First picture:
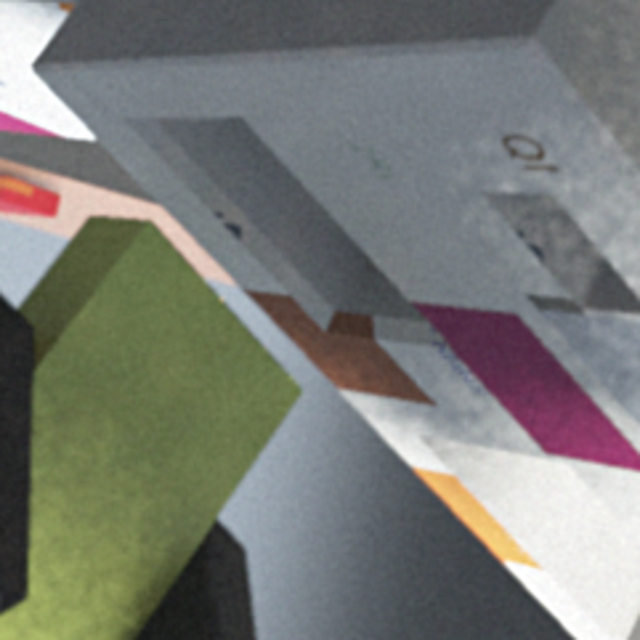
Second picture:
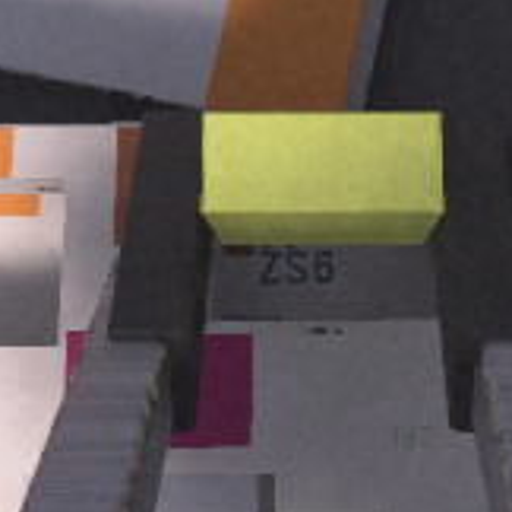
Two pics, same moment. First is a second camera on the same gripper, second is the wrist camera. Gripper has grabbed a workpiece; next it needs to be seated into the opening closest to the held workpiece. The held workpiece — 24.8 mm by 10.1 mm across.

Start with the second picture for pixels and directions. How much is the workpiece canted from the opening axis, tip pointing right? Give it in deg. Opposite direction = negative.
-2
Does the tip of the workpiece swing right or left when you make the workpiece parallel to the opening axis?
Right
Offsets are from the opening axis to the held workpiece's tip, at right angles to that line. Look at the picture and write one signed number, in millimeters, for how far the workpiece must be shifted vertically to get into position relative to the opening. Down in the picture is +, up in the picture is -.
+6 mm
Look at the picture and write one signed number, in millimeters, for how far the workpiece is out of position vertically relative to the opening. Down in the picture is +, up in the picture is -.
-6 mm
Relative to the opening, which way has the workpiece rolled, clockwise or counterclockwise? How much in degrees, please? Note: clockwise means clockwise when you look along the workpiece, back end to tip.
0°
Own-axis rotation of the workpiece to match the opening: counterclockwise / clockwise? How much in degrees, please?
0°
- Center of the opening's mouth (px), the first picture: [286, 233]
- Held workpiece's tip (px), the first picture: [198, 300]
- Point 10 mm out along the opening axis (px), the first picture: [231, 316]
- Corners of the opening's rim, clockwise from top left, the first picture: [142, 129], [241, 129], [431, 337], [326, 323]
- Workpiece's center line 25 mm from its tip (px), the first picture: [45, 510]
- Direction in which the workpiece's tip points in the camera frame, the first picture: [0.59, -0.72, 0.38]
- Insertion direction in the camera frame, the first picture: [0.55, -0.74, 0.38]
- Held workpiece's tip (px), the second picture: [322, 204]
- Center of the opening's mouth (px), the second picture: [323, 258]
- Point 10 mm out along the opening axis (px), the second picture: [320, 253]
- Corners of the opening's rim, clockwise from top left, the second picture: [211, 199], [436, 197], [440, 319], [208, 321]
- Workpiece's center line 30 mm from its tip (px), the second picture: [322, 171]
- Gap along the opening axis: 9 mm
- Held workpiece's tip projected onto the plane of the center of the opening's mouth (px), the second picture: [325, 211]
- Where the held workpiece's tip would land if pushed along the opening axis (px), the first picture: [246, 229]
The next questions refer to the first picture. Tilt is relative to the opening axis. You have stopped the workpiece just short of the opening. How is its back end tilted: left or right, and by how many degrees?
Left, 2°
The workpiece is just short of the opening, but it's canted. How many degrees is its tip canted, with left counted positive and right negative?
-2°
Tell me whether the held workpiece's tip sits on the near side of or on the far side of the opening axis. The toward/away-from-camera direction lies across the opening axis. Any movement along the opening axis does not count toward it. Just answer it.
Far side
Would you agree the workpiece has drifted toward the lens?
No
